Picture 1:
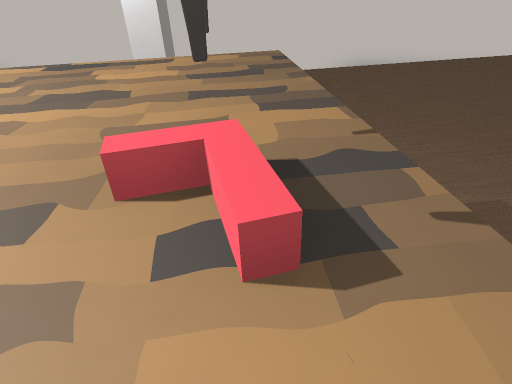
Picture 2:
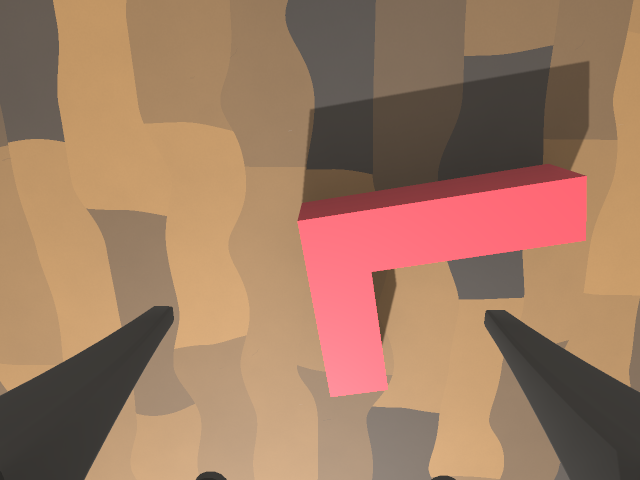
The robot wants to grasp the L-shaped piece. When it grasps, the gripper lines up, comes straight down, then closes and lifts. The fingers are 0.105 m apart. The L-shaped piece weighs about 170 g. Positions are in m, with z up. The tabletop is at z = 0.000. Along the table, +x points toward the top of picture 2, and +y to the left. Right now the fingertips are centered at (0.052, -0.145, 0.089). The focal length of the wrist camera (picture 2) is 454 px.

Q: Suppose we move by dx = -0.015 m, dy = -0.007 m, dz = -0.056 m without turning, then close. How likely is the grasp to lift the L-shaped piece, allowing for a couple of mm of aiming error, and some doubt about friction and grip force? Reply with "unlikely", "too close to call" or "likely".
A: too close to call

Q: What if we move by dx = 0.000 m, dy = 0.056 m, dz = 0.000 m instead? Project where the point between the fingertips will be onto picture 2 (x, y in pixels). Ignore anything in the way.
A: (163, 313)

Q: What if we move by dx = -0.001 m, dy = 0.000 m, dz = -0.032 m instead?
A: (328, 281)

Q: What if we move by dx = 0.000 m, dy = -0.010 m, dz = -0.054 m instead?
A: (350, 259)

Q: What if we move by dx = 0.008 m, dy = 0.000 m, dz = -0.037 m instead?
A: (328, 254)

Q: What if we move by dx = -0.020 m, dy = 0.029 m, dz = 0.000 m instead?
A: (246, 366)

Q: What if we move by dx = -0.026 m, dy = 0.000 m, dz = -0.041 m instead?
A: (328, 324)

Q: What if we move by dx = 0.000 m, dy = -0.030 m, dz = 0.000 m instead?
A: (416, 316)
